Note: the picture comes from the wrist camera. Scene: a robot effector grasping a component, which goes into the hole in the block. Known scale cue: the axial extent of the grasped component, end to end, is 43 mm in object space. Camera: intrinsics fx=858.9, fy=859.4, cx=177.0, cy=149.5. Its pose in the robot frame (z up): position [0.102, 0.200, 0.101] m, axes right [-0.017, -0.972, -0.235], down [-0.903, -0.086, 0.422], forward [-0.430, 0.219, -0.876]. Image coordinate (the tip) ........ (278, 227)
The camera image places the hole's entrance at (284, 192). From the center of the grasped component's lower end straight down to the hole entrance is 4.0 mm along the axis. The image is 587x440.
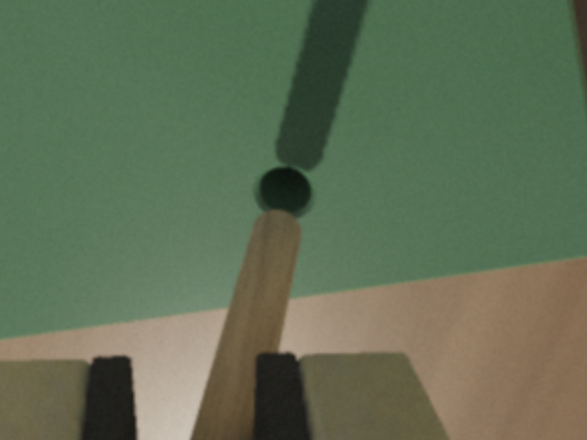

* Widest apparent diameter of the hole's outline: 54 px
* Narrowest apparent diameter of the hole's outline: 46 px
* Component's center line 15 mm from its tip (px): (252, 332)
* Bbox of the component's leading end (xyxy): [260, 212, 295, 243]
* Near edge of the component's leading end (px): (282, 213)
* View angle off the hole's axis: 29 degrees
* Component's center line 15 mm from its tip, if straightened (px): (251, 328)
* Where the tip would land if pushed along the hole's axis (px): (283, 206)
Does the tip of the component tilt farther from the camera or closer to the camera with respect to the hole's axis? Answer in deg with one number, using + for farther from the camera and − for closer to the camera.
-1
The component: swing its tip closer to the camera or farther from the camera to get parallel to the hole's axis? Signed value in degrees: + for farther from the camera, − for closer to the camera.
1
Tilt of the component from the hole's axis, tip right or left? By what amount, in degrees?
0 degrees
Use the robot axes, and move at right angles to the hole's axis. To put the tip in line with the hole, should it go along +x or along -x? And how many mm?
2 mm +x
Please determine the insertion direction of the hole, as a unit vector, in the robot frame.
[0.00, 0.00, -1.00]
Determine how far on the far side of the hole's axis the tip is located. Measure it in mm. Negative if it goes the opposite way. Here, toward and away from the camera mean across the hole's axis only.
1
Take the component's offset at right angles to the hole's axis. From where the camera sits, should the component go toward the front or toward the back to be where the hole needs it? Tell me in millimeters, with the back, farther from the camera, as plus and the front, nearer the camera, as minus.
-1 mm
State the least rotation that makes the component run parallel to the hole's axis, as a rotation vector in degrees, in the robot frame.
[0, 1, 0]
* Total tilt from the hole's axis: 1 degree
